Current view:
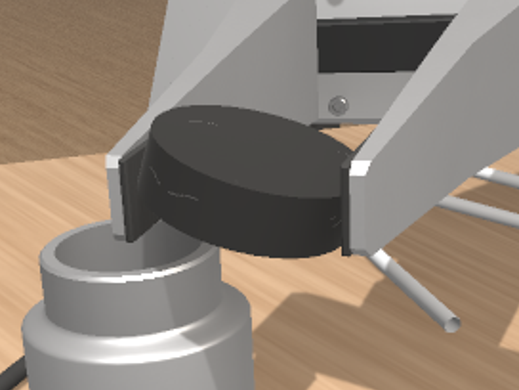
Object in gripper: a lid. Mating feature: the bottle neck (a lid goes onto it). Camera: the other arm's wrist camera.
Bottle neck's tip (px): [127, 244]
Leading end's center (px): [241, 207]
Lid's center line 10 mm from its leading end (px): [256, 155]
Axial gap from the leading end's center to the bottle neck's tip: 0.81 cm
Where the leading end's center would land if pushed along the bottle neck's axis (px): [243, 249]

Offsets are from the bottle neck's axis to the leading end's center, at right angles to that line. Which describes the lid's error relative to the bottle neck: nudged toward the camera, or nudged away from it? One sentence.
It's nudged toward the camera.

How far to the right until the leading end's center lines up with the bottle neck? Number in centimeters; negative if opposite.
-2.13

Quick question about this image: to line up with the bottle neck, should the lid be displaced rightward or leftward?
It should be displaced leftward.

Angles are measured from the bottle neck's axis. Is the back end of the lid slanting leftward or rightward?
It slants rightward.

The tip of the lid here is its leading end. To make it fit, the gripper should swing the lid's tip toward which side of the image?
Right

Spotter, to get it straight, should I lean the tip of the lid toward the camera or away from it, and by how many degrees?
Toward the camera, 6°
